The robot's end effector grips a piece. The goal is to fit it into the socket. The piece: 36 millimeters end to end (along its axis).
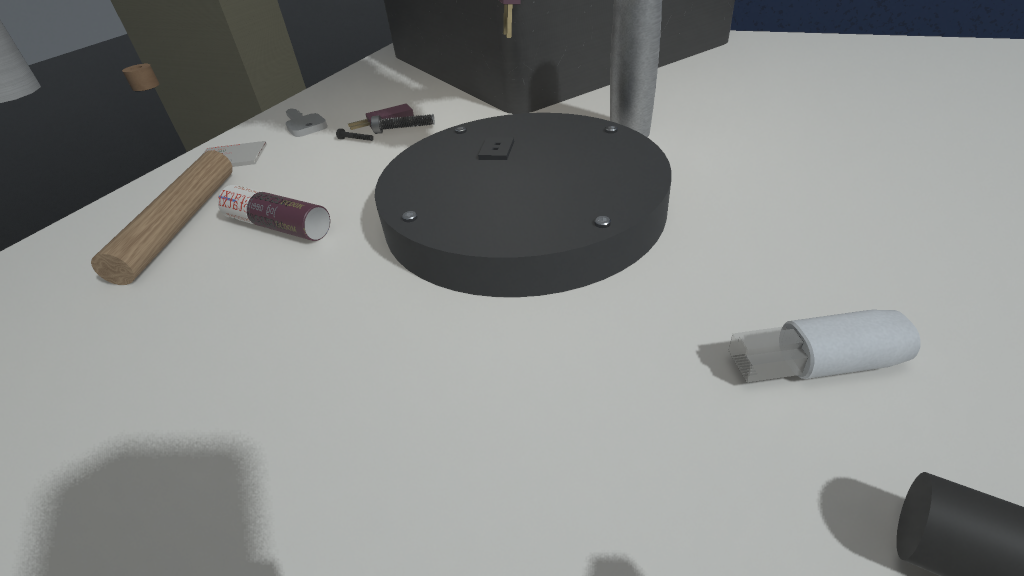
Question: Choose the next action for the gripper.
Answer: Swing the piece's tail end 7.1° left and 2.6° closer to the camera, pivoting on its lower end. Turn it 23.5° clockwise, as seen from its tail end. Move the piece 8 mm left and 2 mm farther from the camera. Then guide it straight in.
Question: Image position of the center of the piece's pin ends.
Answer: [507, 35]
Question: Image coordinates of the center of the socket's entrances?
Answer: [496, 146]
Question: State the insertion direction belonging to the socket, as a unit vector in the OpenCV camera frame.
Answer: [0.08, 0.77, 0.64]
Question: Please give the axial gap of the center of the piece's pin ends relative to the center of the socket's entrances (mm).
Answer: 43 mm
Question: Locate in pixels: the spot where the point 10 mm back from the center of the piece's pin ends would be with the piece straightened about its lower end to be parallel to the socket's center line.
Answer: [504, 5]
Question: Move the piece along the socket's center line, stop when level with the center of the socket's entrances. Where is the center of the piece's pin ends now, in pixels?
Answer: [516, 145]
